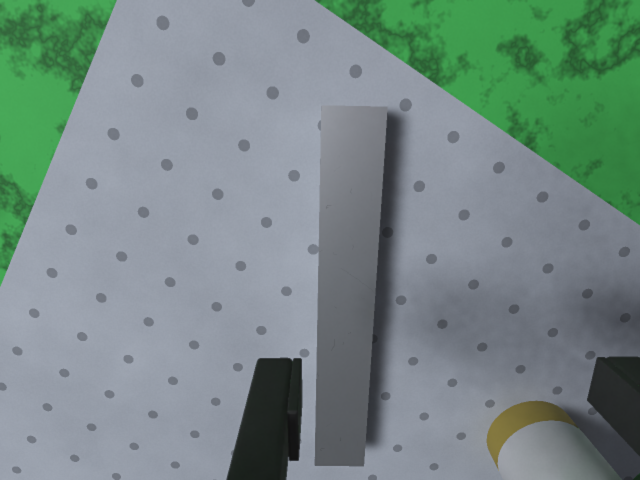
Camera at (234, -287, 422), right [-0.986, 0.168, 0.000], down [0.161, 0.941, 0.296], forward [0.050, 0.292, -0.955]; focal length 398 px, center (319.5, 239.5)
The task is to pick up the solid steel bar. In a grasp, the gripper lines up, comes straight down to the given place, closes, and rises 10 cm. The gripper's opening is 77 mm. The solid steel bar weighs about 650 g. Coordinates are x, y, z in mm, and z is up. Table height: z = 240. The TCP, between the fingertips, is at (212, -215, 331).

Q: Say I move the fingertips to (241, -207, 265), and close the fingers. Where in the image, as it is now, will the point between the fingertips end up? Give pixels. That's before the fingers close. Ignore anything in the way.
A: (335, 309)

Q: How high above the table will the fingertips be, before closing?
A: 25 mm

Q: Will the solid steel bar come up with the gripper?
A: No

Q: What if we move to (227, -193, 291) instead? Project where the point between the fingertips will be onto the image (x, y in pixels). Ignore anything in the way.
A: (378, 366)

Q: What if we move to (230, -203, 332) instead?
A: (383, 425)
